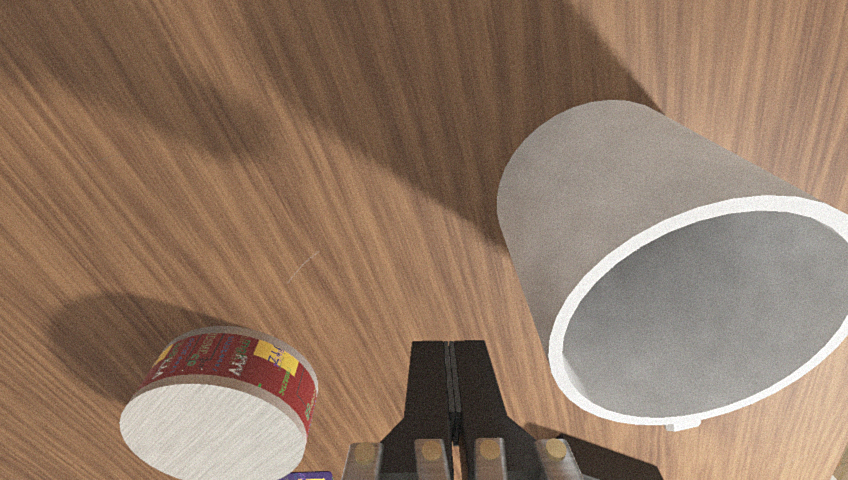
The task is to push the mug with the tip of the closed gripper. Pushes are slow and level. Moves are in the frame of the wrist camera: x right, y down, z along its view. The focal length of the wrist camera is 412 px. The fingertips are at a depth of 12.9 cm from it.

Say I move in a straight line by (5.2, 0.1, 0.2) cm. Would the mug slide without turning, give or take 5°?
No

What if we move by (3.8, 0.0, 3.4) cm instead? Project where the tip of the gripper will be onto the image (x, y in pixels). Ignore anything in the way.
(539, 334)

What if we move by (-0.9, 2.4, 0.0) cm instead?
(417, 436)
